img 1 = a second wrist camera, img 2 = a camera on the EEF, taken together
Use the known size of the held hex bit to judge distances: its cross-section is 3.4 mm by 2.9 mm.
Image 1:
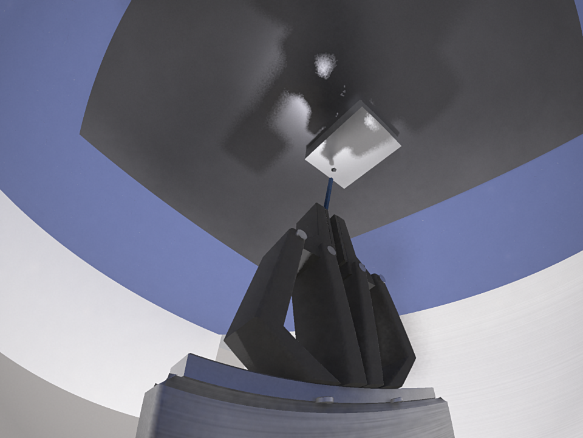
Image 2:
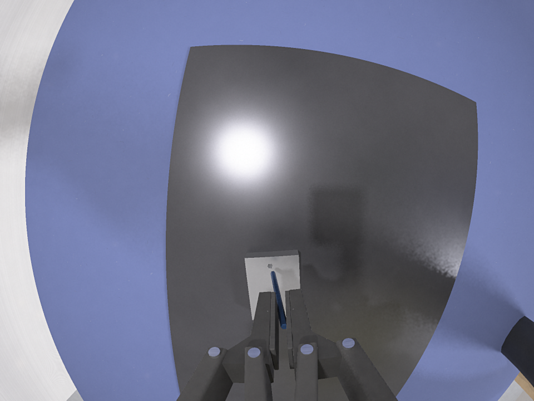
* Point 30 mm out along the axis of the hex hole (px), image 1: (333, 198)
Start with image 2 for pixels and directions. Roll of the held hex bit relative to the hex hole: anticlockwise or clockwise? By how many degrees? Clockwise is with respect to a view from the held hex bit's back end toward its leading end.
Hard to tell from this view: probably between 32° clockwise and 23° anticlockwise. A closer look or another angle would help.
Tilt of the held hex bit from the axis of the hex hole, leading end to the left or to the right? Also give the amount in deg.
7° left
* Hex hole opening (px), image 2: (270, 266)
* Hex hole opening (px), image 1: (333, 169)
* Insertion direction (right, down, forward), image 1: [0.14, -0.75, 0.64]
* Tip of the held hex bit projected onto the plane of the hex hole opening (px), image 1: (331, 168)
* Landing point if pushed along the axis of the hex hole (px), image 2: (273, 265)
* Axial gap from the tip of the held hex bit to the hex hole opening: 12.6 mm
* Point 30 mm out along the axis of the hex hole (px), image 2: (267, 284)
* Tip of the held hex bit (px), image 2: (272, 272)
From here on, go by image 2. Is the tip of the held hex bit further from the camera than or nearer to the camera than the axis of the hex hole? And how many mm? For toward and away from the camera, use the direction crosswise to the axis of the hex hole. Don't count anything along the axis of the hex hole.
0.5 mm nearer
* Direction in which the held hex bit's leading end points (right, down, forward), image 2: [-0.05, -0.10, 0.99]
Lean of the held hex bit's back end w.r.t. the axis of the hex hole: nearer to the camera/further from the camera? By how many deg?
1° nearer
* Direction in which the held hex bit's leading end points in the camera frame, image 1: [0.23, -0.69, 0.68]
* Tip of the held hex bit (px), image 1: (331, 179)
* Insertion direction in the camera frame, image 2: [0.07, -0.11, 0.99]
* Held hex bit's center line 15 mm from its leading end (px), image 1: (328, 192)
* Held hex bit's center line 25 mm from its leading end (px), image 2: (276, 289)
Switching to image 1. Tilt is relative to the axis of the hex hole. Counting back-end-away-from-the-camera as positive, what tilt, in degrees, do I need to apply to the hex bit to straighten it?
5 degrees
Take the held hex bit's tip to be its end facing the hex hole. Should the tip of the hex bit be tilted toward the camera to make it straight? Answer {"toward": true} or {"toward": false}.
{"toward": true}
